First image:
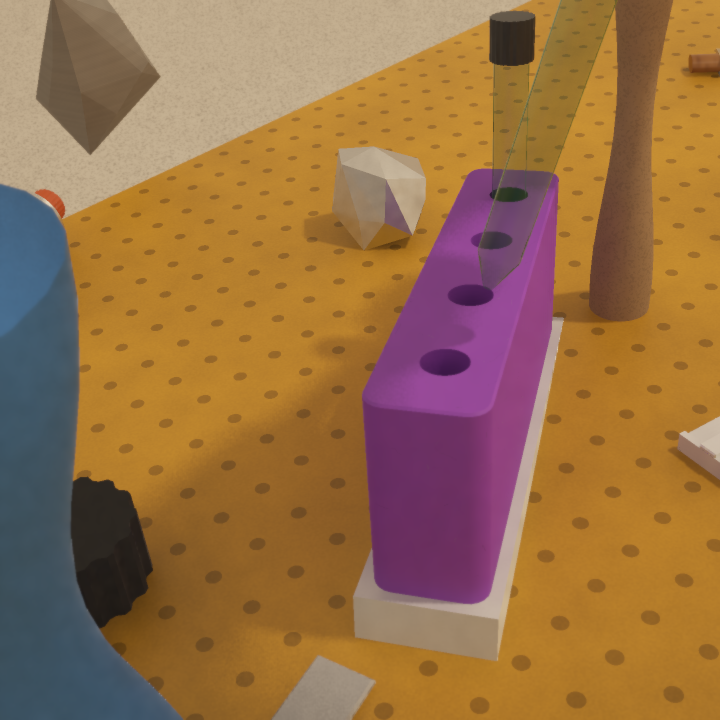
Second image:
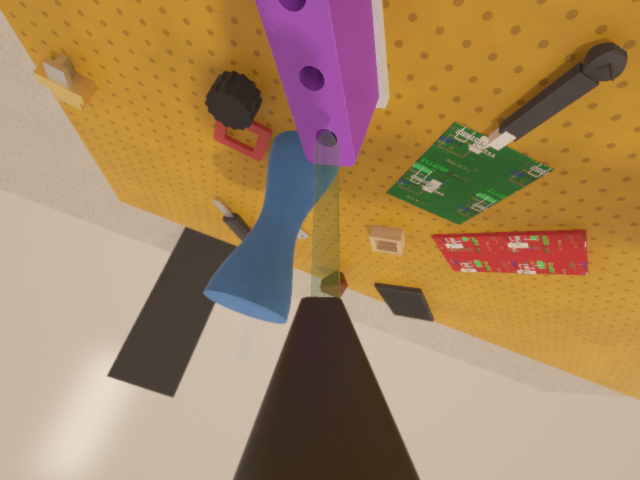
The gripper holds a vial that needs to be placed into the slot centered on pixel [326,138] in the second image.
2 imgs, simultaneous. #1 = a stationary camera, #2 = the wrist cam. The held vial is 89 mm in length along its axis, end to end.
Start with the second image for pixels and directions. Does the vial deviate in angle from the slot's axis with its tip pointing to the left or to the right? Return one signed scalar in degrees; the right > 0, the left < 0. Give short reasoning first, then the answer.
Tip at (326, 131)
50 mm back along its center line: (326, 235)
If it were straight, that would be at (283, 226)
The difference has a component of 41.6 px to the right
At about 2.84 px/mm, that's 41.6 / 2.84 = 14.6 mm
Its rear end leans asin(14.6 / 50) = 17° that way, so its tip points to the left
Answer: -17

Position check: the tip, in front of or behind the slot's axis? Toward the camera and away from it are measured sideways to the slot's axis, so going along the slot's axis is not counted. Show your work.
The second image: tip at (326, 131), slot at (326, 138)
The first image: tip at (488, 286), slot at (445, 362)
Let g be the gap along the axis, d the offset away from the second image's camera, and s the offset to the right in the second image
s ≈ -1.0 mm
In the second image it looks -2.6 mm out along the axis: 0.72 g + 0.69 d = -2.6
In the first image it looks 16.2 mm out along the axis: 0.85 g - 0.4 d - 0.35 s = 16.2
Solving: g = 11.3 mm, d = -15.6 mm
Answer: In front
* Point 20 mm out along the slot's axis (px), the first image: (443, 278)
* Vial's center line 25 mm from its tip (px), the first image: (522, 189)
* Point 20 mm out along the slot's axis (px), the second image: (312, 168)
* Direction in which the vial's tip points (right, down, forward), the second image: [0.02, -0.88, 0.48]
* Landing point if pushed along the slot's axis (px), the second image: (334, 113)
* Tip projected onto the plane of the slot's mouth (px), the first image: (487, 332)

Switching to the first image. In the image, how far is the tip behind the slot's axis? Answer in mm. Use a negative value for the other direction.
12.5

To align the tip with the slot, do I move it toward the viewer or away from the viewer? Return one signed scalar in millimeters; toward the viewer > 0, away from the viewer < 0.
12.5
